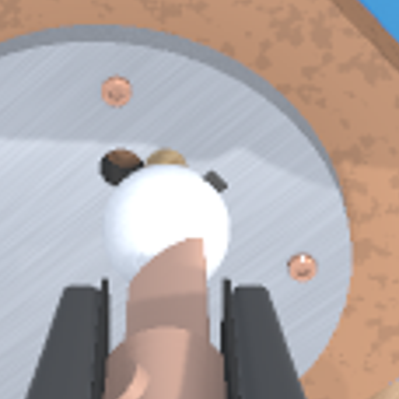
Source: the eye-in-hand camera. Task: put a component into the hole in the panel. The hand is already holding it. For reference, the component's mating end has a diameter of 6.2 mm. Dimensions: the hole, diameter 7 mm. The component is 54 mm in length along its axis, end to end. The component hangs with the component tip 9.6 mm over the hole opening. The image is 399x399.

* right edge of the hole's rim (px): (144,172)
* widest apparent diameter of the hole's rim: 45 px
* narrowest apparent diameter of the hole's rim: 39 px

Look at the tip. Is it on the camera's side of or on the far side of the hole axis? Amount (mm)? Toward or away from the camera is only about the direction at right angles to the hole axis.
camera's side, 7.8 mm

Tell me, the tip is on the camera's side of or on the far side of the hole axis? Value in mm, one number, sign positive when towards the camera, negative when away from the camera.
7.8
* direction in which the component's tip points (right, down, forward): [0.00, -0.34, 0.94]
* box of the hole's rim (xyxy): [99, 149, 144, 188]
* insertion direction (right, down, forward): [0.06, -0.36, 0.93]
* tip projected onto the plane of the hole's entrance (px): (169,131)
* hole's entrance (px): (121,168)
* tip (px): (165,166)
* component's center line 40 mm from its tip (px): (165,368)

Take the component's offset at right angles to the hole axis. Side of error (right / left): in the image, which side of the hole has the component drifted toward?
Right

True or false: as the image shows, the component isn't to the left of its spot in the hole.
True
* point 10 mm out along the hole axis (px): (114,207)
